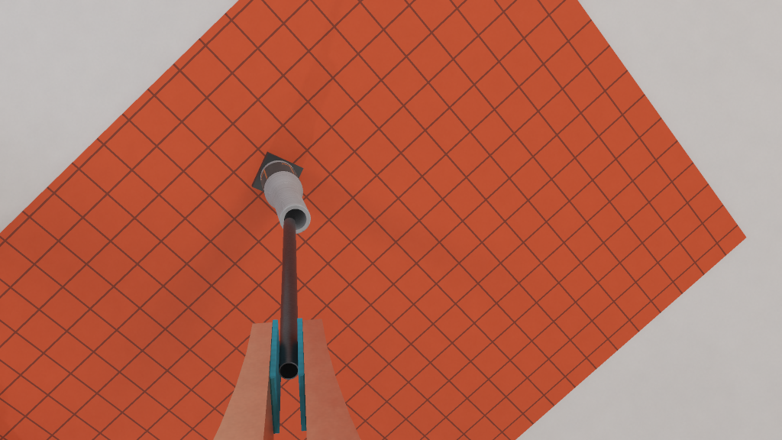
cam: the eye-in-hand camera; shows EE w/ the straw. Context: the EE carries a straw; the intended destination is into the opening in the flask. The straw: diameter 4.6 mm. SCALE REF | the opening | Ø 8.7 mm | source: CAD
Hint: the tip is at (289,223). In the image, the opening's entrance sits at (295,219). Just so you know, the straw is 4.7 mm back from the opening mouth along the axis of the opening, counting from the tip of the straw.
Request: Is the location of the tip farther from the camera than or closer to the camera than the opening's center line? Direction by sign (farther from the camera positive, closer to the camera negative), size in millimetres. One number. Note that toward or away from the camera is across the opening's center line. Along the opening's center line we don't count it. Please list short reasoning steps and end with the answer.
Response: Tip at (289,223), opening at (295,219)
Gap along the axis ≈ 4.7 mm
Pushed straight in, it lands at (288,219)
Its miss has a component of 2.2 px closer to the camera
Scale that way ≈ 2.45 px/mm
Offset = 2.2 / 2.45 = 0.9 mm
Final answer: -0.9

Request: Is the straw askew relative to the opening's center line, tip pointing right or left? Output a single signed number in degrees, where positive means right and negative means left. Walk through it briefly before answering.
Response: Tip at (289,223)
50 mm back along its center line: (289,276)
If it were straight, that would be at (308,273)
The difference has a component of 18.6 px left
At about 3.3 px/mm, that's 18.6 / 3.3 = 5.6 mm
Its back end leans asin(5.6 / 50) = 6° that way, so its tip points right
Final answer: 6

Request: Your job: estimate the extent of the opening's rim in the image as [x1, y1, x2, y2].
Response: [284, 208, 306, 230]

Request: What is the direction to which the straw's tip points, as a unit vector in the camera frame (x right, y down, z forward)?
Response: [-0.15, -0.33, 0.93]
